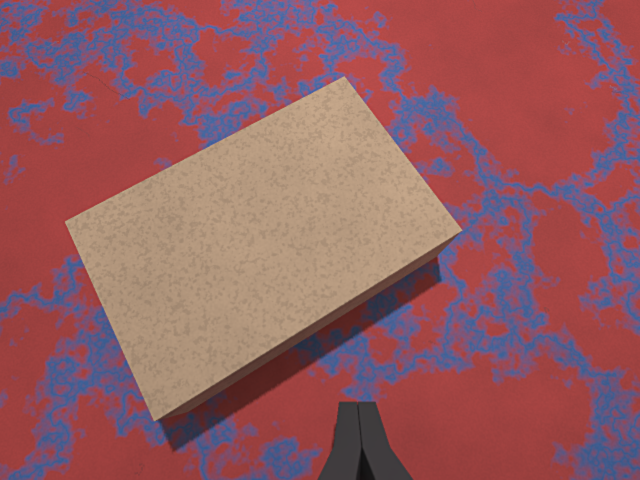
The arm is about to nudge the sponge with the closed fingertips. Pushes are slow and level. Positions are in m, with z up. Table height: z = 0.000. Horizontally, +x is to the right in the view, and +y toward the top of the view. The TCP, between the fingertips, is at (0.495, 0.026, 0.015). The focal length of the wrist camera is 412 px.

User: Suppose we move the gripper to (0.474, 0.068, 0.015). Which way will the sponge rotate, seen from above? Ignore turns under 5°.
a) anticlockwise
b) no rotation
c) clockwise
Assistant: b

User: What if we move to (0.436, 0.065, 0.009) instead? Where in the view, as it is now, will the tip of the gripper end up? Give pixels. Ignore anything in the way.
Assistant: (182, 293)

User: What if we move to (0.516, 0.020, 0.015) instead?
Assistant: (427, 438)

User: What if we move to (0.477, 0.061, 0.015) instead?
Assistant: (299, 303)

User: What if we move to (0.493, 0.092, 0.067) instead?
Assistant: (355, 134)
